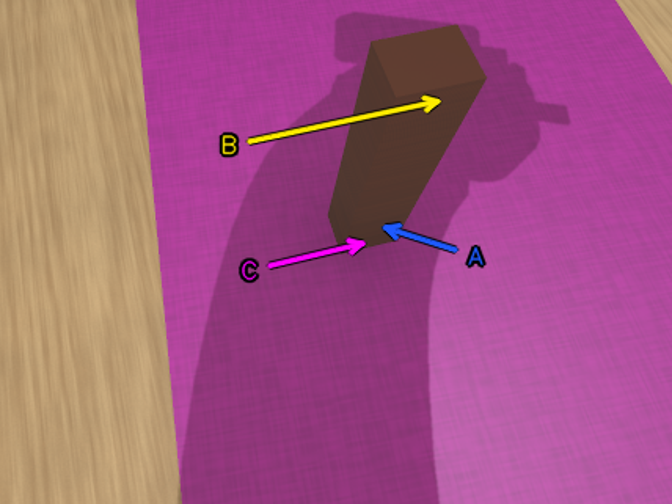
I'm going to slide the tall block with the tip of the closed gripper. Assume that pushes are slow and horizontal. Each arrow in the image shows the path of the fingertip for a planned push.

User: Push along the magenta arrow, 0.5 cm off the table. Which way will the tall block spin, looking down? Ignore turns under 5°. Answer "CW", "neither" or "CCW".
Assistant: CCW
